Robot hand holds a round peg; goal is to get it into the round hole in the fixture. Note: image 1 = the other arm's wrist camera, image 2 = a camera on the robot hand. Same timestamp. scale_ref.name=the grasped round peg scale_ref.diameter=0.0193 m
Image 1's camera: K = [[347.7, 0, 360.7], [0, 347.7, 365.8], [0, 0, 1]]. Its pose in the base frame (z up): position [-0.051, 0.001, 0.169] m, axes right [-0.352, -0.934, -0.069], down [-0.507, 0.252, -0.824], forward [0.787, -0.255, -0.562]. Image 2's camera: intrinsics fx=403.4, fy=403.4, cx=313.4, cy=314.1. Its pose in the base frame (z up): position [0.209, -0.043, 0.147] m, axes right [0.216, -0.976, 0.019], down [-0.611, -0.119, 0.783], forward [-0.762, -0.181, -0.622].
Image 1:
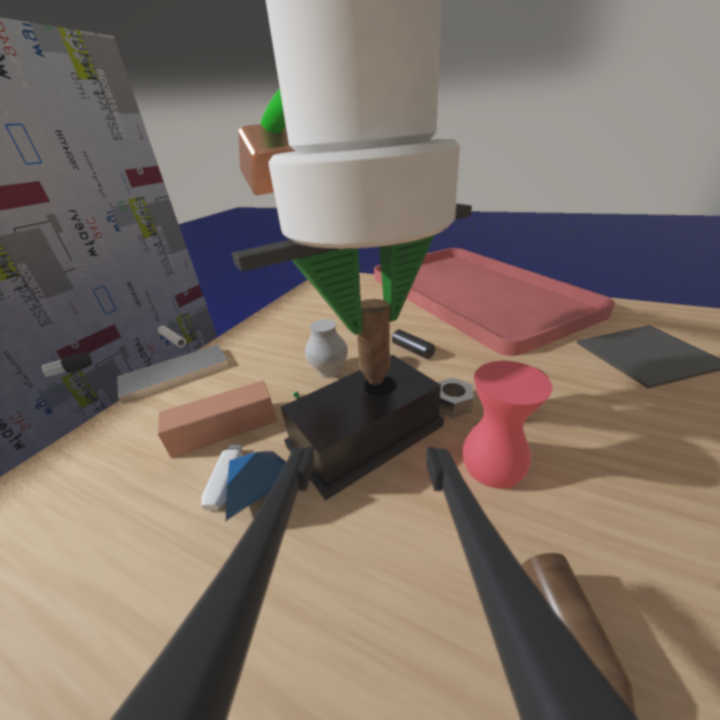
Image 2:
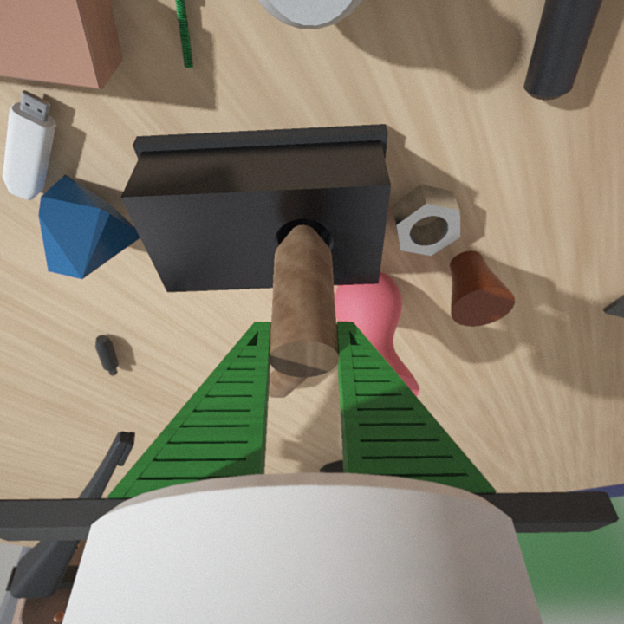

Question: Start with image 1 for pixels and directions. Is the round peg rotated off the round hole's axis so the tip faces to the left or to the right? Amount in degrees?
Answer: left, 0.4 degrees

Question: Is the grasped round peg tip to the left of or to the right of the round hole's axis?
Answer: left

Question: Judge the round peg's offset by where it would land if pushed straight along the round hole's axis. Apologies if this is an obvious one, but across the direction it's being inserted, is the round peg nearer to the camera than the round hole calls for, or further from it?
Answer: further

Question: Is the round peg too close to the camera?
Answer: No.
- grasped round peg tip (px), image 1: (375, 380)
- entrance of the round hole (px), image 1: (380, 385)
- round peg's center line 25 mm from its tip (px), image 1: (373, 347)
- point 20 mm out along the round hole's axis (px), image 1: (378, 358)
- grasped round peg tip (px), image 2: (303, 234)
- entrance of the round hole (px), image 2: (304, 242)
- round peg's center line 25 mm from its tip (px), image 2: (303, 287)
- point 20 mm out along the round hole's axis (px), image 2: (304, 282)
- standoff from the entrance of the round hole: 1.3 mm
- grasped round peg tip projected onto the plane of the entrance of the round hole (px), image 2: (303, 232)
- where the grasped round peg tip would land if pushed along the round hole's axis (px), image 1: (375, 382)
